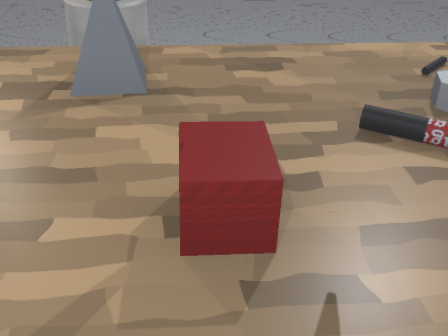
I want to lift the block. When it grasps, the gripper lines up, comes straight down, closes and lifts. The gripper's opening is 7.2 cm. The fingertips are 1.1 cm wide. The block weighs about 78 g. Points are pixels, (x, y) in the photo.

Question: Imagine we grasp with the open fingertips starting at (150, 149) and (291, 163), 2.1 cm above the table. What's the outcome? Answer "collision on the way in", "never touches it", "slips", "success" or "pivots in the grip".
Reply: success
